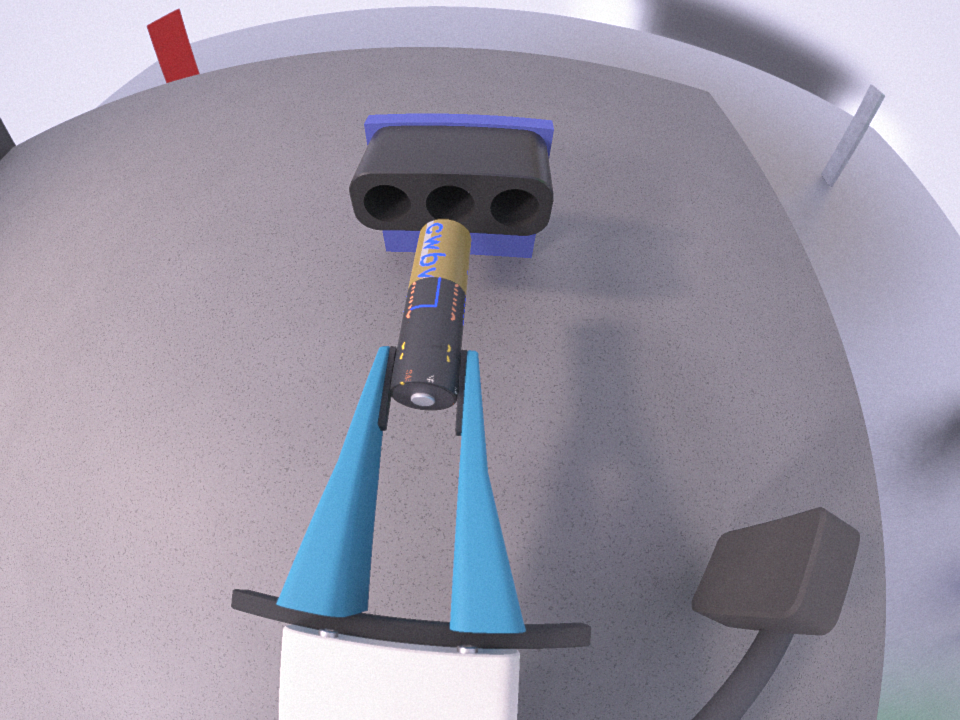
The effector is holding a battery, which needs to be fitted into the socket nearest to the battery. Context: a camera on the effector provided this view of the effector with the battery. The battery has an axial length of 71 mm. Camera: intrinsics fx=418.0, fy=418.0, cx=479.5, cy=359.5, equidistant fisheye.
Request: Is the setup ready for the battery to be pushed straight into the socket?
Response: Yes. It's lined up and straight, so guide it straight in.
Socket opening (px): [450, 205]
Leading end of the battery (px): [445, 238]
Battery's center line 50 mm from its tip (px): [430, 342]
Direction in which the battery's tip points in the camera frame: [0.05, -0.86, 0.50]
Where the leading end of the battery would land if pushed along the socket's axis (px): [450, 204]
